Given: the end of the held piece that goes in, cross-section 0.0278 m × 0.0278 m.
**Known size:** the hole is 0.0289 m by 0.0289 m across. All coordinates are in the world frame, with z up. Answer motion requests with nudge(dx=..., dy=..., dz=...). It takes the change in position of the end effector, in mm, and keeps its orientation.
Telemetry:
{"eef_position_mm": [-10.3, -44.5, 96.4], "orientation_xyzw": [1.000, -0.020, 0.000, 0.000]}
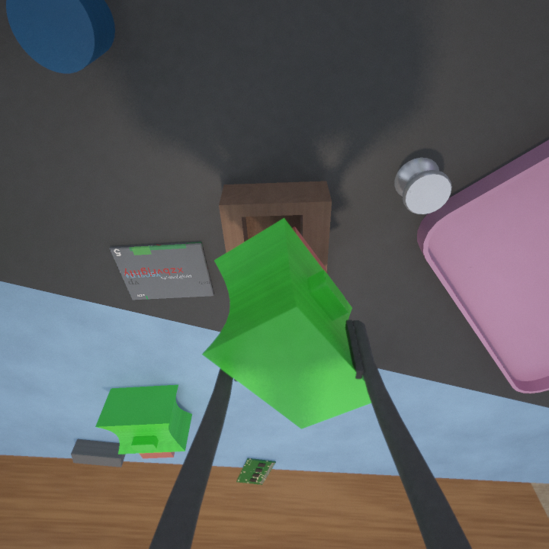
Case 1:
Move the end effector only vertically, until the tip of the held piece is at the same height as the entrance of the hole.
nudge(dx=0.0, dy=0.0, dz=-14.3)
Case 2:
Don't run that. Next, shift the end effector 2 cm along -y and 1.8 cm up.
nudge(dx=0.0, dy=-20.0, dz=18.0)
